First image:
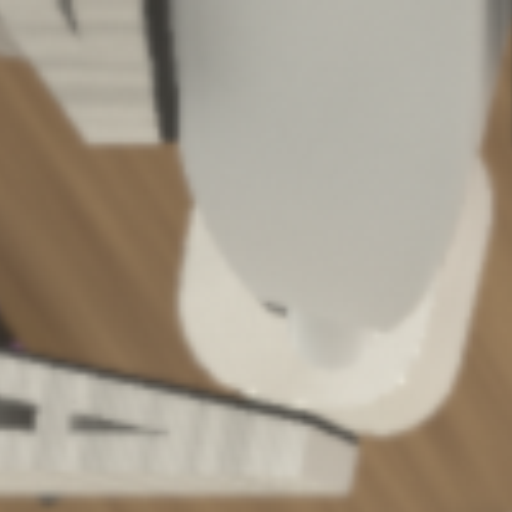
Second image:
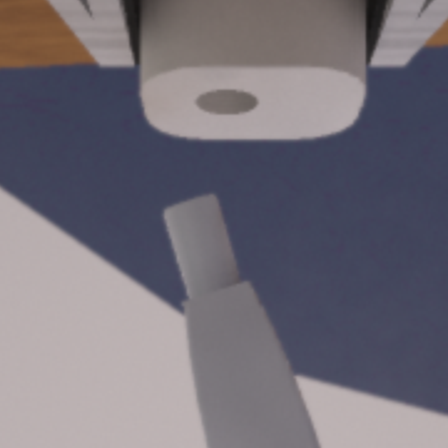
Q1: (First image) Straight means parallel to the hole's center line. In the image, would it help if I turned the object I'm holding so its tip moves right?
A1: Yes

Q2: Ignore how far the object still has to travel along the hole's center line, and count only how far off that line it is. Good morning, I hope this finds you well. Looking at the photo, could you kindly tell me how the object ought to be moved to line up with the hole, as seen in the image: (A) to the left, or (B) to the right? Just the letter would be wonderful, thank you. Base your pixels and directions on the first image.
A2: A

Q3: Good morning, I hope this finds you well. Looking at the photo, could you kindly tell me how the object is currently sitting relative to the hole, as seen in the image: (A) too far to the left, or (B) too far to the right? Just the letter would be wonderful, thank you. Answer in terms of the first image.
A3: B

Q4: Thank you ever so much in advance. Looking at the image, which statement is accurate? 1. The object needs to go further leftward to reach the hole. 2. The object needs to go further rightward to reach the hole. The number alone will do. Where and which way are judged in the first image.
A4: 1

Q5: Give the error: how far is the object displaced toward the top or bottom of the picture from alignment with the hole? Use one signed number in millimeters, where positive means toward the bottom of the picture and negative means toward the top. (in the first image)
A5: +6 mm

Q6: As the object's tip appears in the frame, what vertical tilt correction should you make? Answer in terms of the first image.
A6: Tip tilted up
